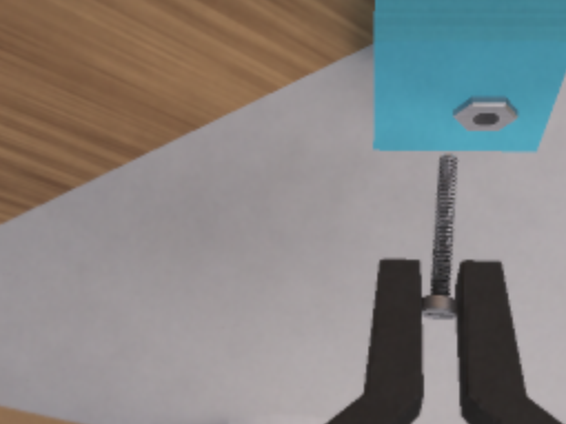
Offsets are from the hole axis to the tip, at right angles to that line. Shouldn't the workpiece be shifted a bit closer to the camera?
No
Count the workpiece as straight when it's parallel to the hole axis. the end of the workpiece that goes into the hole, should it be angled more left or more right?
left
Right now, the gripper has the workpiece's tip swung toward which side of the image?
Right
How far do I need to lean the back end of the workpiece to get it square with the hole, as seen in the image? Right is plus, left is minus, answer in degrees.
5°
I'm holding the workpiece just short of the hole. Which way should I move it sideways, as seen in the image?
Right.
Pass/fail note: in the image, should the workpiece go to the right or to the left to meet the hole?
To the right
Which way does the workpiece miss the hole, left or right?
left
